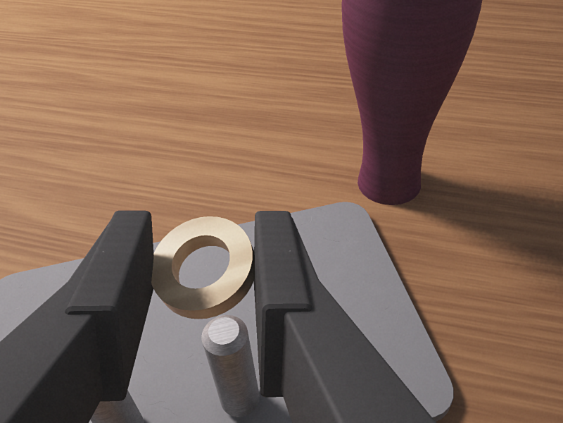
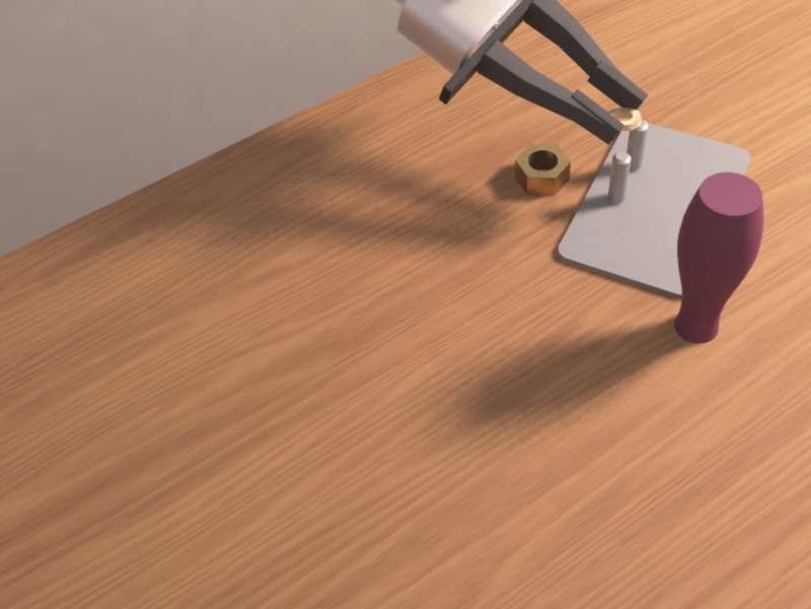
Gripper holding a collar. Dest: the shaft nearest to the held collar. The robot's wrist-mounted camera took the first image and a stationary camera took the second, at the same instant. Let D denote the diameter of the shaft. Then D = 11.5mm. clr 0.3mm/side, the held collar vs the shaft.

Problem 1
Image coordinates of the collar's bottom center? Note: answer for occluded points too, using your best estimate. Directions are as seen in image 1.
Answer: x=206, y=271
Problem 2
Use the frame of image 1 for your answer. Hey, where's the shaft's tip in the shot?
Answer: x=223, y=330
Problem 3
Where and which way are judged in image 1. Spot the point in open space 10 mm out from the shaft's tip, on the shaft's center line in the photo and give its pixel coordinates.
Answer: x=218, y=307
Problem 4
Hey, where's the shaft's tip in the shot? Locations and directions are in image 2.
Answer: x=621, y=156
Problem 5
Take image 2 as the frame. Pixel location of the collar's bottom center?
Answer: x=622, y=122
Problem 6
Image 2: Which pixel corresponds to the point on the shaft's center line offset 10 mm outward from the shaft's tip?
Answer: x=623, y=144
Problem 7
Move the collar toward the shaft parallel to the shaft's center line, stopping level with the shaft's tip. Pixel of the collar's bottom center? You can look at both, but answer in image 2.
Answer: x=618, y=154
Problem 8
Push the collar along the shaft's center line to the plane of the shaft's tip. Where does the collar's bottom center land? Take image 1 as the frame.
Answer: x=223, y=338
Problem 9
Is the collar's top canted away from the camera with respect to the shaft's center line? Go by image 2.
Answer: Yes
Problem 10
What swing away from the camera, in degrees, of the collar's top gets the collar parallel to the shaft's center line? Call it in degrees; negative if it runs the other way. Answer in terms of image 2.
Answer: -11.0
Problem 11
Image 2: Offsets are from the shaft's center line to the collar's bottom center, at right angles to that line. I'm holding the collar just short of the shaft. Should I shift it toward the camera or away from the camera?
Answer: I should shift it toward the camera.
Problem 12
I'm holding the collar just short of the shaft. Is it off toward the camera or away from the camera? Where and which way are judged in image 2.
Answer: It's off away from the camera.
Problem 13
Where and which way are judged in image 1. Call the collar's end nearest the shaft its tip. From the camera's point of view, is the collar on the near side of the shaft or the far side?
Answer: The near side.
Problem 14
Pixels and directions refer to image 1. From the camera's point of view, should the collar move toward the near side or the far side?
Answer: Toward the far side.
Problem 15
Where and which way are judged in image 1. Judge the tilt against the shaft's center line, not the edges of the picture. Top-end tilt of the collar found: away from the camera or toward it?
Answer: The top end is tilted 7.2° toward the camera.
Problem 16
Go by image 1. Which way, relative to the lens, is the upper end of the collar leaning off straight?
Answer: Toward the lens
